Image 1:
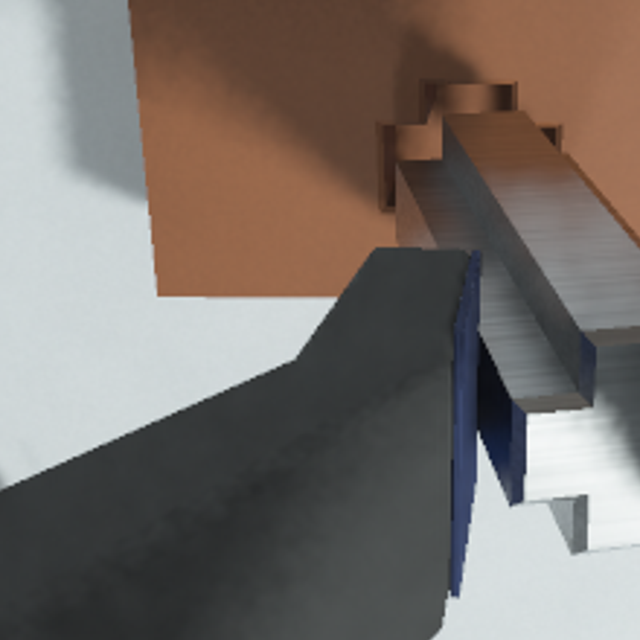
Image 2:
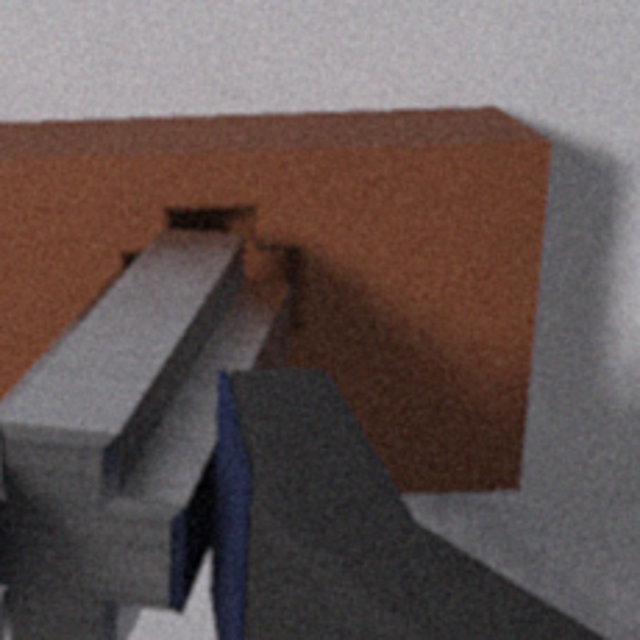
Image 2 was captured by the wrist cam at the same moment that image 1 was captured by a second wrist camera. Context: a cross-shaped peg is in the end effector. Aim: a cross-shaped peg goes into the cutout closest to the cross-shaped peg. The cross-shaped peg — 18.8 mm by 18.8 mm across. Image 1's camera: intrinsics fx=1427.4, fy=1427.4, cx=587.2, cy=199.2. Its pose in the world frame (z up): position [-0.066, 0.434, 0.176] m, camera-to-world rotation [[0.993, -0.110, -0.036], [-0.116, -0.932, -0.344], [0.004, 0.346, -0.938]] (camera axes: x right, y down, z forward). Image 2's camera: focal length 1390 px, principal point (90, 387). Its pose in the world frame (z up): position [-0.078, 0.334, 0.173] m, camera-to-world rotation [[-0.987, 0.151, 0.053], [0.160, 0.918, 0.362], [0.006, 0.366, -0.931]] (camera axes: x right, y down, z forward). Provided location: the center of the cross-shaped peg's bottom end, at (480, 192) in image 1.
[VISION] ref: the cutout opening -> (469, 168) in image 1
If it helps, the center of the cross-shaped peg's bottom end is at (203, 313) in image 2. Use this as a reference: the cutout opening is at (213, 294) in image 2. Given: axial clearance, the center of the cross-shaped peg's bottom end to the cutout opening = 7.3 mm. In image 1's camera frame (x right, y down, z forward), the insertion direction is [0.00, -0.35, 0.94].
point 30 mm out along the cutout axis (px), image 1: (446, 272)
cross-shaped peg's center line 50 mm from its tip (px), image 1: (614, 408)
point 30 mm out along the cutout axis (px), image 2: (241, 391)
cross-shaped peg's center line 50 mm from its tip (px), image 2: (77, 514)
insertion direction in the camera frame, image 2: [-0.01, -0.37, 0.93]
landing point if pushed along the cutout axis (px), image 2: (198, 293)
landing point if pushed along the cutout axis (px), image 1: (484, 170)
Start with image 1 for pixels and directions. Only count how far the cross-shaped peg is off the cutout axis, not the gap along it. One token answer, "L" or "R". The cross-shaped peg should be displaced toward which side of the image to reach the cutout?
L
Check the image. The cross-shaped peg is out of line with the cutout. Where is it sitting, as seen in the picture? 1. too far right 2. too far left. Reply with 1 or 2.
1
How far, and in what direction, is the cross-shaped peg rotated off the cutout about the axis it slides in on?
1.5 degrees clockwise
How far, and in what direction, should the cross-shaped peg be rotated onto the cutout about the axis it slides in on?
1.5 degrees counterclockwise
